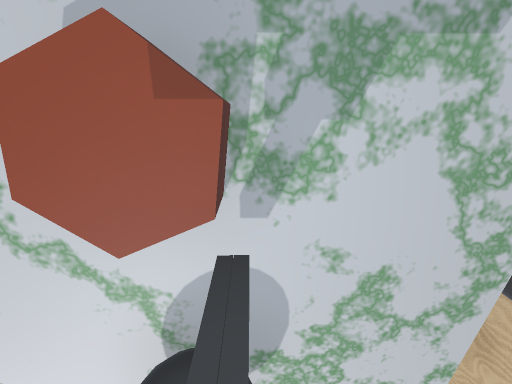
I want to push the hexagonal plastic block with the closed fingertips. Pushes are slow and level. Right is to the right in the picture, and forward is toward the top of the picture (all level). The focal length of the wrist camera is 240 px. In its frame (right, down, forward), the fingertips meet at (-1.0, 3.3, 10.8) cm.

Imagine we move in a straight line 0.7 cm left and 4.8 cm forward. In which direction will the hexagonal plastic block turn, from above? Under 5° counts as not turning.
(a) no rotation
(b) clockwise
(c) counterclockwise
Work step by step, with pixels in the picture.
The push goes from (233, 265) to (213, 161).
In the picture, it goes mostly up.
The center of mass is at (131, 147). Projected to the push's height, it's at (122, 149).
The push's line passes right of the center of mass.
Pushing up, right of the center of mass, turns it counterclockwise.
Answer: c
